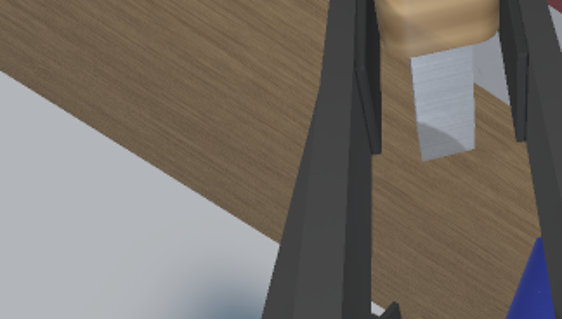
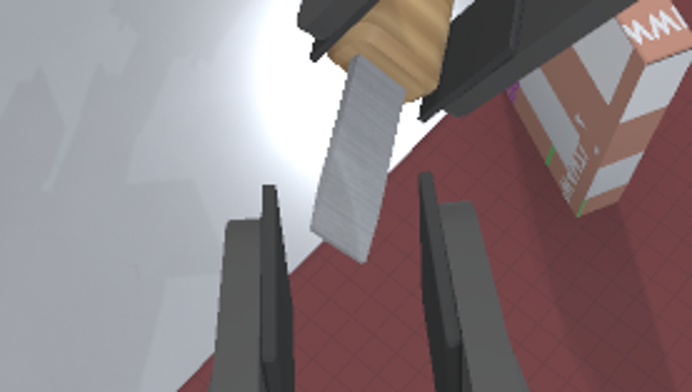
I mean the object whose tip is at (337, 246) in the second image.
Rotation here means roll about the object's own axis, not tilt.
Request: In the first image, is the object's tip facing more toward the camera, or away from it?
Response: away
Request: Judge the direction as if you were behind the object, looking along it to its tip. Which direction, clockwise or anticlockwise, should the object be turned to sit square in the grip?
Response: clockwise
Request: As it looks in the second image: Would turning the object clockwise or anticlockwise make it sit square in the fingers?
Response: anticlockwise
